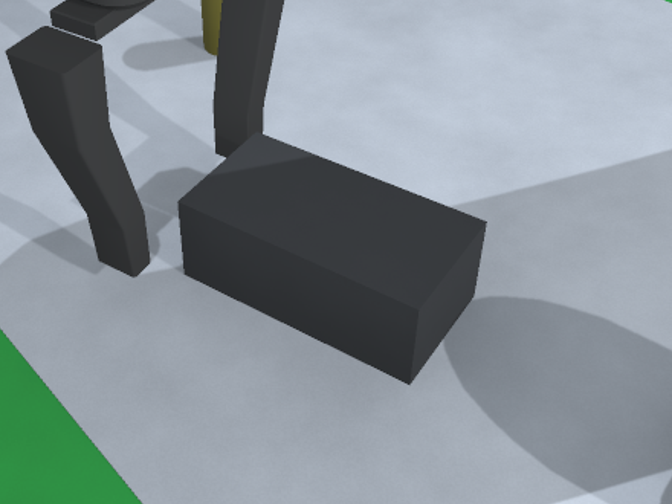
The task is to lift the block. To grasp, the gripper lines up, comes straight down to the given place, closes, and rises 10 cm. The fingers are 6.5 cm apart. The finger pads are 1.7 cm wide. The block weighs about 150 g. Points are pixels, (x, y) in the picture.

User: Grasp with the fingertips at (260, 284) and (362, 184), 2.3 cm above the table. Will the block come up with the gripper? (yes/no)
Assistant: yes
